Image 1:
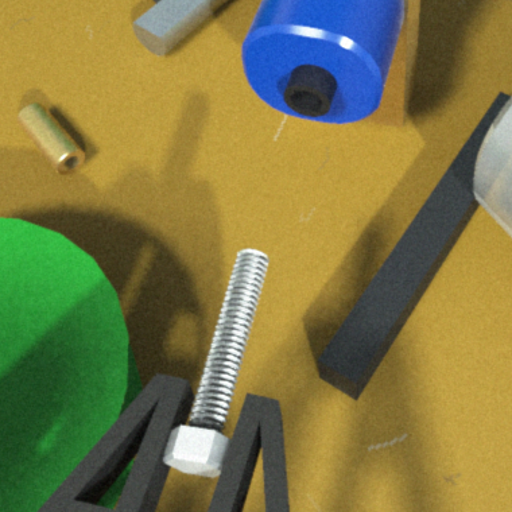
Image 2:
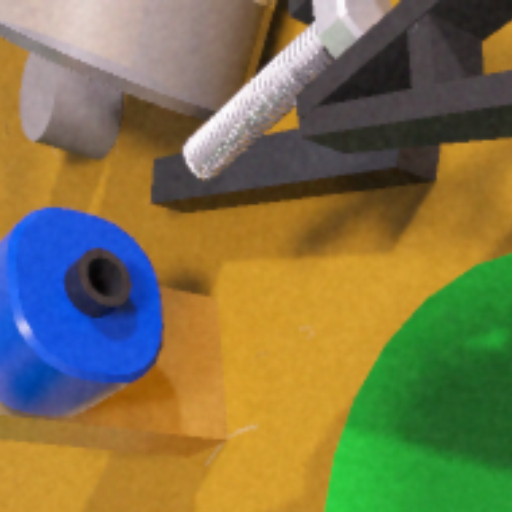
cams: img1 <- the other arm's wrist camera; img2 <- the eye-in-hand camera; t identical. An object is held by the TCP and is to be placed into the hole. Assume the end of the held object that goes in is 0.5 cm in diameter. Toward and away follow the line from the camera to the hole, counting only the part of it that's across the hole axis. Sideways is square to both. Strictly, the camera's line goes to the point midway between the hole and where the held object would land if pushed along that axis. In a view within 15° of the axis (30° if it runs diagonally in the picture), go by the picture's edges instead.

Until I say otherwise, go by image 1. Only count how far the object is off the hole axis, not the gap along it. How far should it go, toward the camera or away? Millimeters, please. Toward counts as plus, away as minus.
-4 mm

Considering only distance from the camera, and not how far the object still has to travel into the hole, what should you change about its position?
Move it farther from the camera

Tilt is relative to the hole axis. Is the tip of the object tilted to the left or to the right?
The tip is tilted to the left.

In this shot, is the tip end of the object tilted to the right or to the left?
It's tilted to the left.

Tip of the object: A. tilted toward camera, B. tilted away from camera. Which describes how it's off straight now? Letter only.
A
